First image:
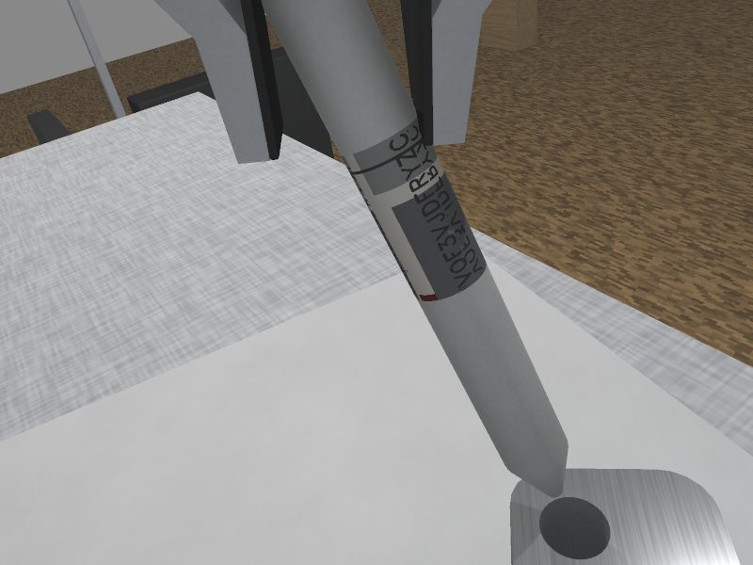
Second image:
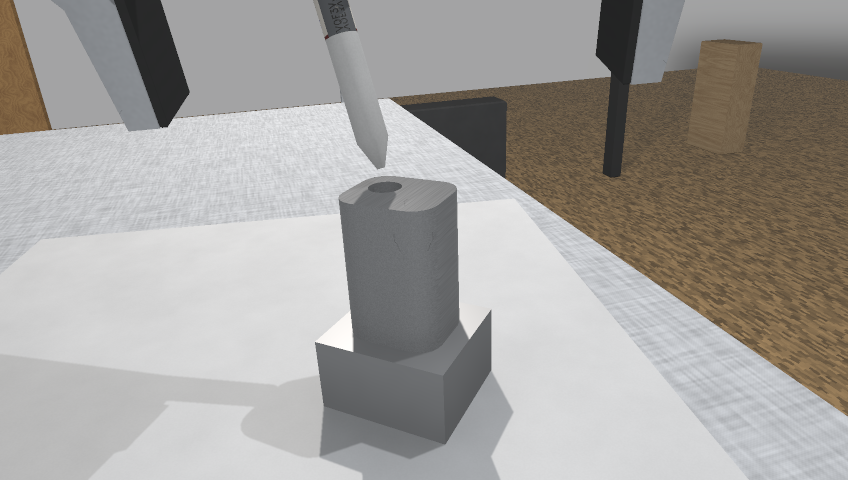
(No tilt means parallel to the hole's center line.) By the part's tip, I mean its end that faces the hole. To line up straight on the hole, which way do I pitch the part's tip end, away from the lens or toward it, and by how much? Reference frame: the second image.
Away from the lens, 17°

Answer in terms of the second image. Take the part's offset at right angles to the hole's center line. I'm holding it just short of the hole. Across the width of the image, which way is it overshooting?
To the left.

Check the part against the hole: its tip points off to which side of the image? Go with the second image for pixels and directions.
Right

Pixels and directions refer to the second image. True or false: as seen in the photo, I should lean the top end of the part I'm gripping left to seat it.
False

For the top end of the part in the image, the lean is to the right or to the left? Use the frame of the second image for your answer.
left

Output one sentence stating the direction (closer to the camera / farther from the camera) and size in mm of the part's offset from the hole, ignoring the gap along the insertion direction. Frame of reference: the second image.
The part is 5.5 mm farther from the camera.

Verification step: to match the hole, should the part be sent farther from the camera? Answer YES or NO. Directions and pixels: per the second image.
NO

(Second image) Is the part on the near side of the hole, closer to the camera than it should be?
No
